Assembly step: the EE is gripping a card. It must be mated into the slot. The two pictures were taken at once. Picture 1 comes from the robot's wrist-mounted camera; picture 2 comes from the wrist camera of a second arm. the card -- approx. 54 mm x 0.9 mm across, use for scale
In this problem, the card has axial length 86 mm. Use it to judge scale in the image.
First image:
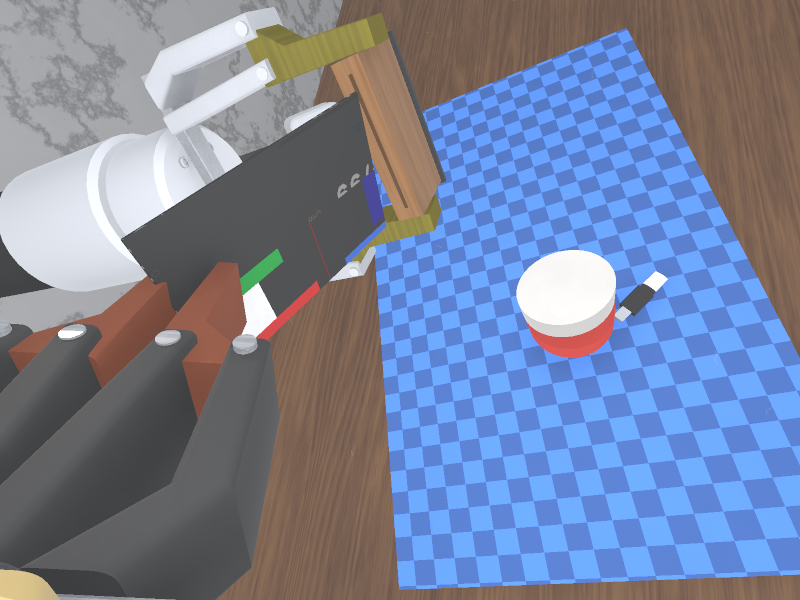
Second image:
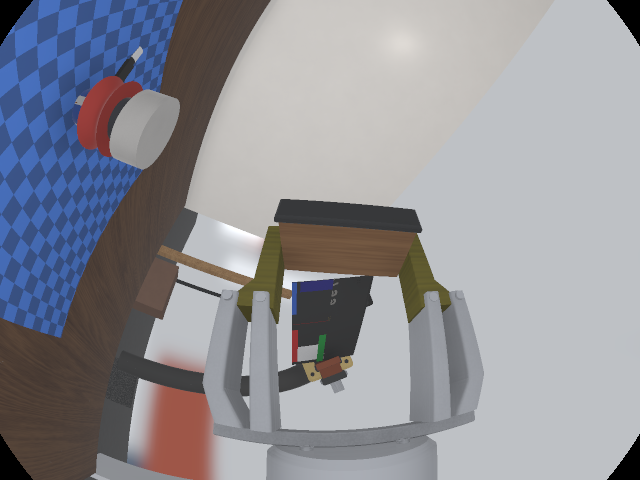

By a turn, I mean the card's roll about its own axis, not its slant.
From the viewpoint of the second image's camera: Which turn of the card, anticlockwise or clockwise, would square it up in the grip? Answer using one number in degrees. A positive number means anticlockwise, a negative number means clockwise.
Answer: 14.4

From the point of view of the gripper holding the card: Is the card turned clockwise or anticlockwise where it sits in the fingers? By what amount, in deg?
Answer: anticlockwise, 14.4 degrees

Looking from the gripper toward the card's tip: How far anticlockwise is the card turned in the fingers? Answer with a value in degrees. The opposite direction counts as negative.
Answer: 14.4

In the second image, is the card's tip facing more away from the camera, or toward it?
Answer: toward
